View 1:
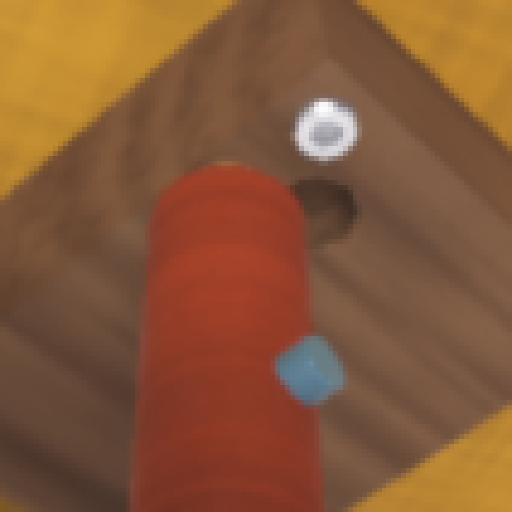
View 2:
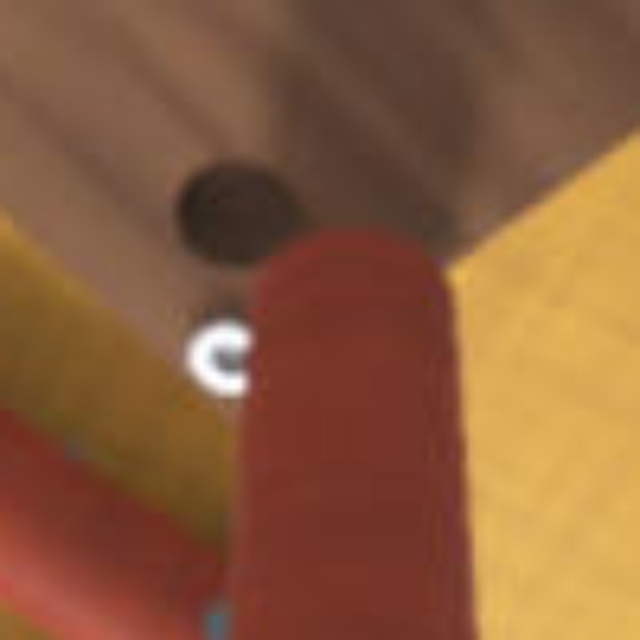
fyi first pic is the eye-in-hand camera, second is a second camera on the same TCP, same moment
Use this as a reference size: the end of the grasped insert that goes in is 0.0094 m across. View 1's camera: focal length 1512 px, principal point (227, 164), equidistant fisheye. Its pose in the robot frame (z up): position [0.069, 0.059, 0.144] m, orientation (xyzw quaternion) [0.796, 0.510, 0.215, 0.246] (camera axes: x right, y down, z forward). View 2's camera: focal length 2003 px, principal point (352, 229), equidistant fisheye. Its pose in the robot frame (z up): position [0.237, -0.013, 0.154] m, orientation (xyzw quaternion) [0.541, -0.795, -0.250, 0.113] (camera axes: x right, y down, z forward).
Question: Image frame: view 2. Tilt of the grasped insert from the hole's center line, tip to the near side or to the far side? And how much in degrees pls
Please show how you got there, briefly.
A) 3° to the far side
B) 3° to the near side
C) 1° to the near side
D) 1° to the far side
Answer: If it were straight, the grasped insert would be seen about 33° from end-on
It's seen about 36° from end-on
Its rear end leans 36 - 33 = 3° to the far side, so its tip points to the near side
=> B
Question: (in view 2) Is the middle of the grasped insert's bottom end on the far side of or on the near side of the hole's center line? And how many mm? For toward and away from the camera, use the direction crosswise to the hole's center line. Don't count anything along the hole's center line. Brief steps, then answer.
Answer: View 2: tip at (352, 269), hole at (236, 216)
View 1: tip at (227, 196), hole at (312, 217)
Let g be the gap along the axis, d the offset away from view 2's camera, and s the offset to the right in view 2
s ≈ 9.7 mm
In view 2 it looks 1.6 mm out along the axis: 0.53 g + 0.84 d - 0.05 s = 1.6
In view 1 it looks -3.9 mm out along the axis: 0.65 g - 0.7 d - 0.29 s = -3.9
Solving: g = 0.6 mm, d = 2.1 mm
=> Far side, 2.1 mm
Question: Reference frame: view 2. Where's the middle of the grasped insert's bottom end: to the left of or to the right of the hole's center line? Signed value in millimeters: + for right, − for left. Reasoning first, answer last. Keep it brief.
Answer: Tip at (352, 269), hole at (236, 216)
Gap along the axis ≈ 0.6 mm
Pushed straight in, it lands at (352, 265)
Its miss has a component of 124.3 px right
Scale that way ≈ 12.81 px/mm
Offset = 124.3 / 12.81 = 9.7 mm
=> 9.7
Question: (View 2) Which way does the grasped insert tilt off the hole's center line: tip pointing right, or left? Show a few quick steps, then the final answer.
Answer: Tip at (352, 269)
30 mm back along its center line: (352, 533)
If it were straight, that would be at (310, 513)
The difference has a component of 45.2 px right
At about 15.11 px/mm, that's 45.2 / 15.11 = 3.0 mm
Its rear end leans asin(3.0 / 30) = 6° that way, so its tip points left
=> Left
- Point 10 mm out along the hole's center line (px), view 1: (325, 280)
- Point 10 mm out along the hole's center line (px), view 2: (217, 286)
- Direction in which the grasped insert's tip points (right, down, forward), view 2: [0.00, -0.57, 0.82]
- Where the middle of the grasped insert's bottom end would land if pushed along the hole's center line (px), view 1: (226, 192)
